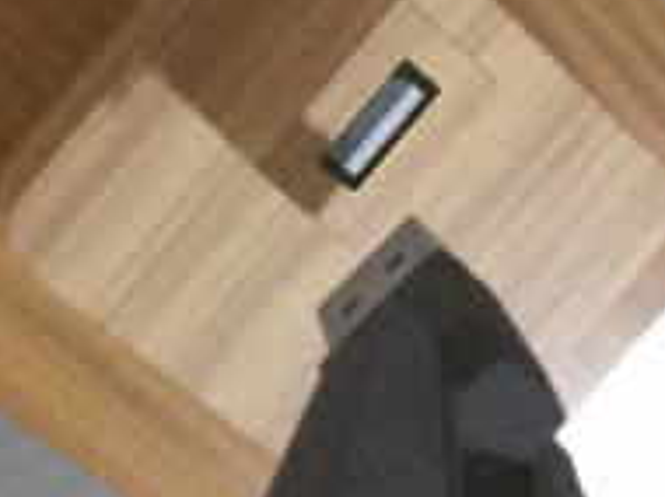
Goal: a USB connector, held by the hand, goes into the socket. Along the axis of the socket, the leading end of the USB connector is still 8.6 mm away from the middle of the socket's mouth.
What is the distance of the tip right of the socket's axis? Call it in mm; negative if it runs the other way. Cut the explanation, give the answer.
-2.4
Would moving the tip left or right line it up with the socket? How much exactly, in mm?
2.4 mm right
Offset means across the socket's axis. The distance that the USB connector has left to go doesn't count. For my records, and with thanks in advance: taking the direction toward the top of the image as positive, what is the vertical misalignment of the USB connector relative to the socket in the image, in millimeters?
-11.7 mm
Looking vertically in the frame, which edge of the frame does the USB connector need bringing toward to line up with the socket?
The top edge
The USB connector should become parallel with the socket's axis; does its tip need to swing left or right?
Left
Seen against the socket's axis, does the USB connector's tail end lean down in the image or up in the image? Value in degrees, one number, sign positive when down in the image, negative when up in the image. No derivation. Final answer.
6.1
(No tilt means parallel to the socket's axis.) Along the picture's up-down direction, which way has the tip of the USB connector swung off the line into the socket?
Upward
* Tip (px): (379,277)
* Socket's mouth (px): (379,125)
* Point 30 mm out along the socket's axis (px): (493,194)
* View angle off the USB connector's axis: 23.9°
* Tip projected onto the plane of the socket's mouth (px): (353,253)
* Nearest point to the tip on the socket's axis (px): (407,142)
